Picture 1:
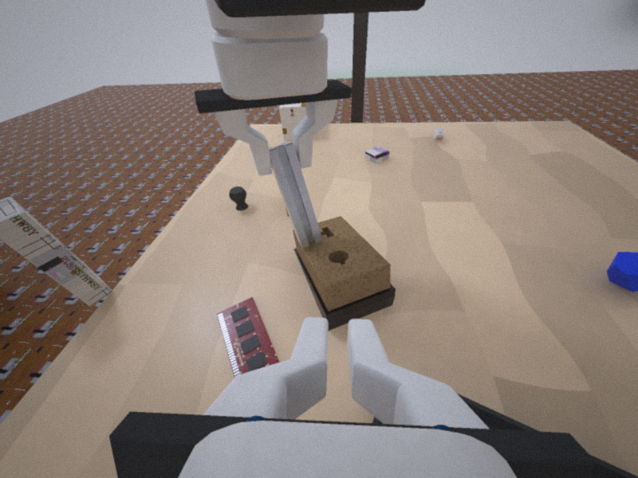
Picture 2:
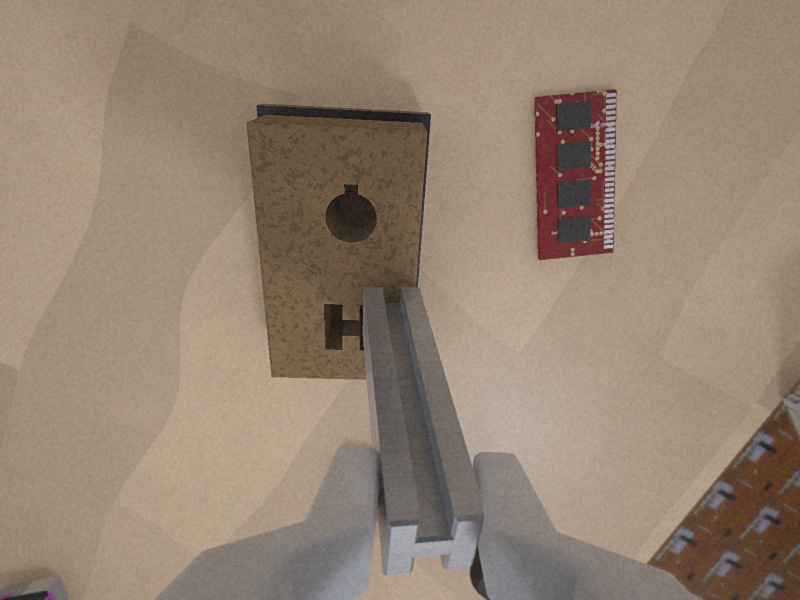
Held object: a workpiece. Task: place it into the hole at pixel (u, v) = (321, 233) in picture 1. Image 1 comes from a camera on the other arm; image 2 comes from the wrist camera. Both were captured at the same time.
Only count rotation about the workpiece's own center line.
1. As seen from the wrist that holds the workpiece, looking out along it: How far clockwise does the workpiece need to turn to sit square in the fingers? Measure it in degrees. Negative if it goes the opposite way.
-3
